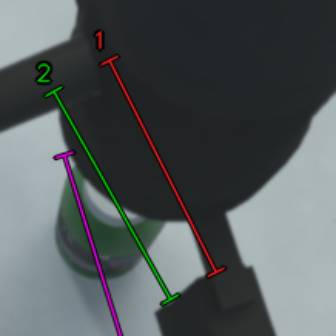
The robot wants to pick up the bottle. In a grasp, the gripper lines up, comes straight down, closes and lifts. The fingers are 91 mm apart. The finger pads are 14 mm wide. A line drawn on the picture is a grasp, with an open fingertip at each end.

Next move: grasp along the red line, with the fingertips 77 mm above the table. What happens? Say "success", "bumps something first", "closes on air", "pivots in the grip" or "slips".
slips
